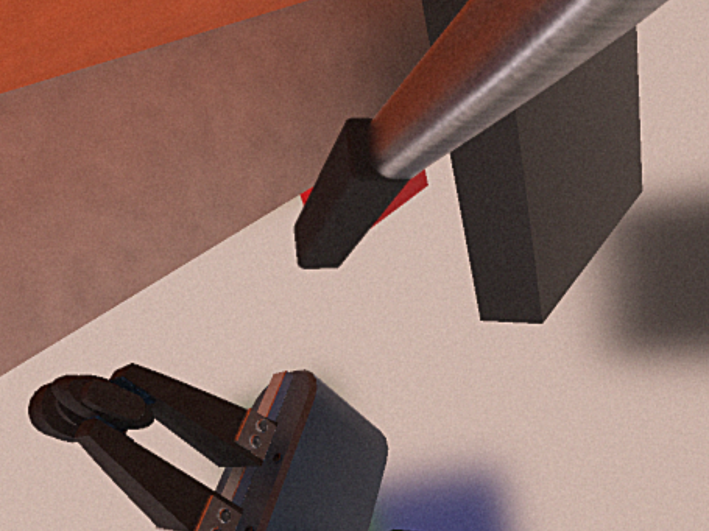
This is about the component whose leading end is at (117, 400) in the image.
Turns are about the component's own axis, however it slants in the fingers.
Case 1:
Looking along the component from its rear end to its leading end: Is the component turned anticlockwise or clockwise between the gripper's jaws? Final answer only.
clockwise
